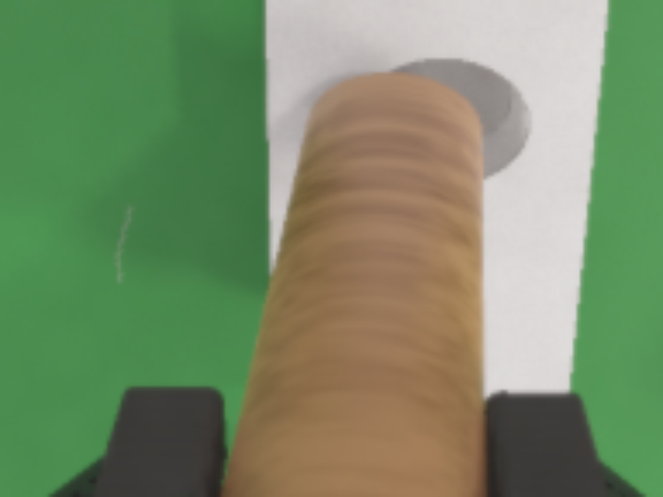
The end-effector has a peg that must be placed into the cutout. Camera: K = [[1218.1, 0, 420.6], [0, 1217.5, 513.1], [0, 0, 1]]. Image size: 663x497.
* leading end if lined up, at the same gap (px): (446, 131)
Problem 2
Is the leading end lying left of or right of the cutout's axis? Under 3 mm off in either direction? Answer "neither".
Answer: left
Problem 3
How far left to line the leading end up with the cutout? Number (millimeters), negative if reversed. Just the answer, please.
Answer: -7
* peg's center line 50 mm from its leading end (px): (371, 348)
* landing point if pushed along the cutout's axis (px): (393, 125)
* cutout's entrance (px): (443, 123)
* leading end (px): (394, 132)
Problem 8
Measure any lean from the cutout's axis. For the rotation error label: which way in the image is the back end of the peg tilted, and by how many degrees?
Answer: Left, 5°
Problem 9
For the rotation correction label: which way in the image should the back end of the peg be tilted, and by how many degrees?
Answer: Right, 5°
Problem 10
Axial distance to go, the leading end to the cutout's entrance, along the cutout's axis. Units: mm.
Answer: Can't tell exactly when looking along the axis: probably 0 to 15 mm. A side view would settle it.
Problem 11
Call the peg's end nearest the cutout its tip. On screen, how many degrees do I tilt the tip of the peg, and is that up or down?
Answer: 14°, down
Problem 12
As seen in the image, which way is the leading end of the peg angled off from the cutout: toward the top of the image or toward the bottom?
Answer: top
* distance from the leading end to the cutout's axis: 7 mm
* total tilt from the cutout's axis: 15°
